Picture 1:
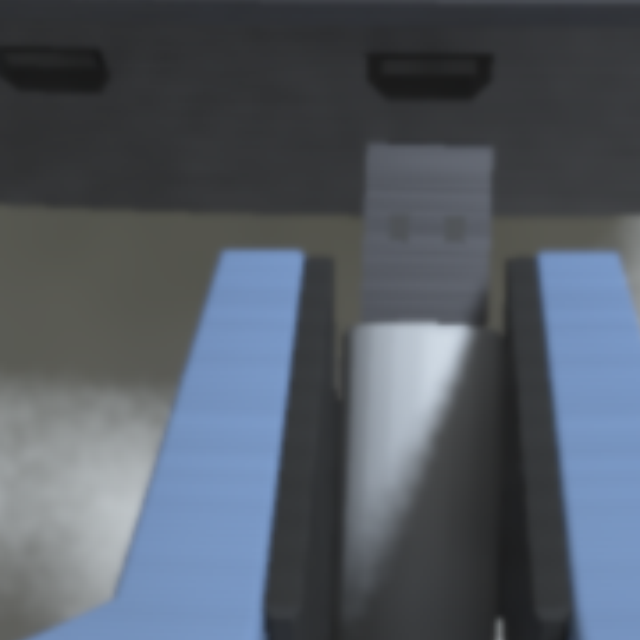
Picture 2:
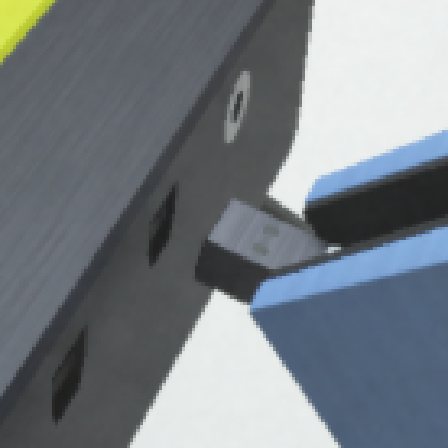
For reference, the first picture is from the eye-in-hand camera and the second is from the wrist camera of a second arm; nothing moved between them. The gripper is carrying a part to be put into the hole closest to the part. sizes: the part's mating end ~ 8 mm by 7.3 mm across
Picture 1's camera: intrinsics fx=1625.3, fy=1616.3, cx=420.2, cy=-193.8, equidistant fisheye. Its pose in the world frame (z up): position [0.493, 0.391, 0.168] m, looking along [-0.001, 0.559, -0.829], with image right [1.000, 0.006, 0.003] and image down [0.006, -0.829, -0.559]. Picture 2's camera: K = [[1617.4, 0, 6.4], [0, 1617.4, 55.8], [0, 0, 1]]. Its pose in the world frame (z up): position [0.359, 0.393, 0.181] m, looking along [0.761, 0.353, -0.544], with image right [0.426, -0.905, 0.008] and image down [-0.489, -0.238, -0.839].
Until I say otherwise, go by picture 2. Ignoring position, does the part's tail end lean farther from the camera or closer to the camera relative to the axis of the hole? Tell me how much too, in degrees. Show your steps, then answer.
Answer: Tip at x=209, y=241
10 mm back along its center line: x=293, y=280
If it were straight, that would be at x=297, y=267
The difference has a component of 1.4 px farther from the camera
At about 1.47 px/mm, that's 1.4 / 1.47 = 1.0 mm
Its tail end leans asin(1.0 / 10) = 6° that way, so its tip points closer to the camera
Final answer: farther, 6 degrees

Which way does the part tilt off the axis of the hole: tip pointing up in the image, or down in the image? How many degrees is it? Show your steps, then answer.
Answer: Tip at x=209, y=241
10 mm back along its center line: x=293, y=280
If it were straight, that would be at x=297, y=267
The difference has a component of 14.3 px down in the image
At about 9.28 px/mm, that's 14.3 / 9.28 = 1.5 mm
Its tail end leans asin(1.5 / 10) = 9° that way, so its tip points up in the image
Final answer: up, 9 degrees
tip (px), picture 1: x=429, y=152
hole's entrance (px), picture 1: x=429, y=77
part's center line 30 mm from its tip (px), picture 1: x=414, y=602
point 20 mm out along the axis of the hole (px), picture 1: x=428, y=361
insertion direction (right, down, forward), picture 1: [0.01, -0.83, 0.56]
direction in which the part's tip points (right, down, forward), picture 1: [0.03, -0.92, 0.40]
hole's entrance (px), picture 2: x=162, y=227
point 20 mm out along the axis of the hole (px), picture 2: x=338, y=279
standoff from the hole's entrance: 5.5 mm
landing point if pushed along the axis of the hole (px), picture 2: x=162, y=227
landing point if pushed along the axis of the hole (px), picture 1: x=429, y=77
